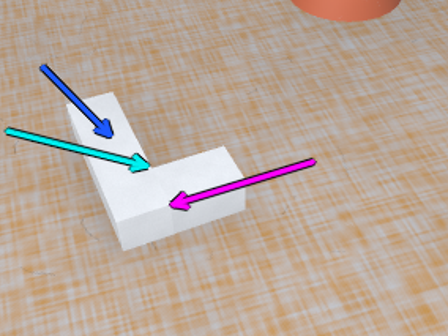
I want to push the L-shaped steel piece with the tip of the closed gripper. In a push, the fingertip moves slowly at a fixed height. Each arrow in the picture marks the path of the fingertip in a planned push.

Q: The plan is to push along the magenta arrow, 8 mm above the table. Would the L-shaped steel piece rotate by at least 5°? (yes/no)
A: yes
